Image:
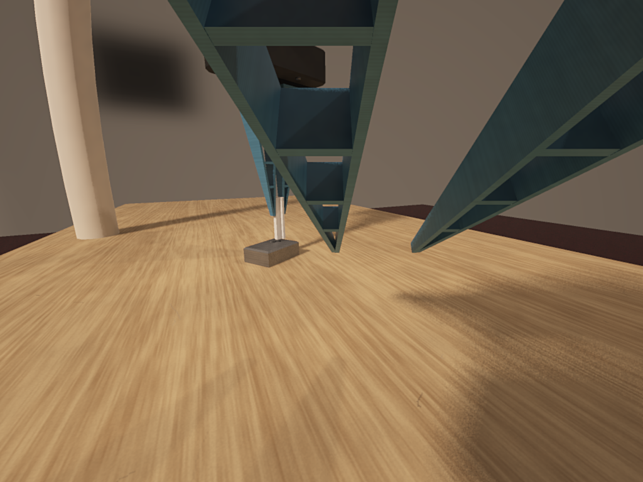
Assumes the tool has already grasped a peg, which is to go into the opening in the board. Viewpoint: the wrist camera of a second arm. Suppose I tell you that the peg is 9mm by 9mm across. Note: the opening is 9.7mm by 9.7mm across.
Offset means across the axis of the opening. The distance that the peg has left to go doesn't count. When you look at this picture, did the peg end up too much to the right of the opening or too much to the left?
right
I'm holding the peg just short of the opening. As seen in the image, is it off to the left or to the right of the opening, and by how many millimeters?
To the right, 4.4 mm
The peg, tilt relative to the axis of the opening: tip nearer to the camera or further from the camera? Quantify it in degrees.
0°
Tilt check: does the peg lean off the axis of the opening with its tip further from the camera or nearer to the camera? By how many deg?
0°
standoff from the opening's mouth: 2.4 mm
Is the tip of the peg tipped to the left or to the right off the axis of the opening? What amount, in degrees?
0°
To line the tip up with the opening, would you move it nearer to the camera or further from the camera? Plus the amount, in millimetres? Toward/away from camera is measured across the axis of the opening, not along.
Can't tell exactly from this view: probably between 15.0 mm nearer and 3.0 mm further. I'd look again from closer, or from another side.
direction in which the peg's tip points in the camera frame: [0.01, 0.97, 0.25]
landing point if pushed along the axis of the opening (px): (279, 240)
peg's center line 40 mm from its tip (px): (277, 201)
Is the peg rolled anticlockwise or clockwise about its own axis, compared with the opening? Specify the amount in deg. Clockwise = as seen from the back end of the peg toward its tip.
Unclear from this view: somewhere between 19° clockwise and 36° anticlockwise. A closer look or another angle would help.
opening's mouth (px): (275, 241)
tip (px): (279, 238)
